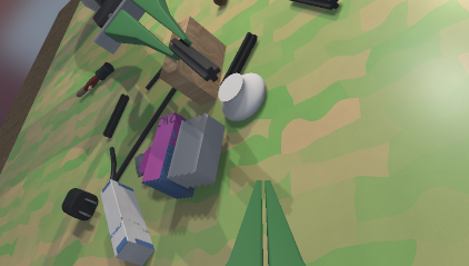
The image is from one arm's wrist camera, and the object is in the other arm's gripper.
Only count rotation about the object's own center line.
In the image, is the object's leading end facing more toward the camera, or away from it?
Toward

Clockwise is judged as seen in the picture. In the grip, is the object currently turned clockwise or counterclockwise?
Clockwise

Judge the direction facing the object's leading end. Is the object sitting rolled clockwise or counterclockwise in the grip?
Clockwise

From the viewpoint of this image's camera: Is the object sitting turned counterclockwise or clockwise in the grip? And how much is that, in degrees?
Clockwise, 20°
